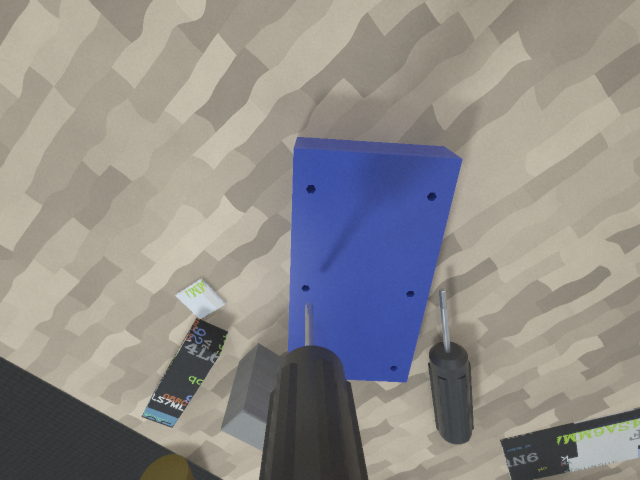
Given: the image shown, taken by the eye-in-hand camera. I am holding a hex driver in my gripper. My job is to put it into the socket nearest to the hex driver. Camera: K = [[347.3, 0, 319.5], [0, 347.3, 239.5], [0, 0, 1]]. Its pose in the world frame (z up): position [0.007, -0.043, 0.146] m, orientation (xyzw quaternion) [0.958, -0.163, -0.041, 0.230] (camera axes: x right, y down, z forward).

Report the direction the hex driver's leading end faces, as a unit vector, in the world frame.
[-0.10, -0.16, -0.98]

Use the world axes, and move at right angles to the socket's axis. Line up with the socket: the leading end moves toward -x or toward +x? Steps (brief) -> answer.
Move to the right ≈ -1.8 mm, along [0.92, -0.39, 0.00]
Move further from the camera ≈ 0.6 mm, along [-0.39, -0.92, 0.00]
x: -1.8 × 0.92 + 0.6 × -0.39 = -1.9 mm
So: -x

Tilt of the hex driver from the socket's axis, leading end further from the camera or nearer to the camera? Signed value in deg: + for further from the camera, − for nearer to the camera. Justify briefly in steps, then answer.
If it were straight, the hex driver would be seen about 38° from end-on
It's seen about 27° from end-on
Its back end leans 38 - 27 = 11° nearer to the camera, so its leading end points further from the camera
So: 11

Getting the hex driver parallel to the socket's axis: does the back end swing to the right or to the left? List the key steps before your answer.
Leading end at (309, 305)
50 mm back along its center line: (311, 394)
If it were straight, that would be at (303, 419)
The difference has a component of 6.1 px to the right
At about 3.74 px/mm, that's 6.1 / 3.74 = 1.6 mm
Its back end leans asin(1.6 / 50) = 2° that way, so its leading end points to the left
So: left

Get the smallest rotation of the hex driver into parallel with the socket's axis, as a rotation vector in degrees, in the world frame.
[9, -6, 0]

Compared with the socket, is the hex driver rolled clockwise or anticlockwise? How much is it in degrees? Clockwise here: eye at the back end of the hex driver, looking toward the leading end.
Unclear from this view: probably between 29° clockwise and 9° anticlockwise. A closer look or another angle would help.
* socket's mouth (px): (305, 288)
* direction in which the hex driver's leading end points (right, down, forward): [-0.04, -0.29, 0.96]
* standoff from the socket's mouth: 12.4 mm
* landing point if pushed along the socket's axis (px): (310, 287)
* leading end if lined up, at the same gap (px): (304, 306)
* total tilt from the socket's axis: 11°
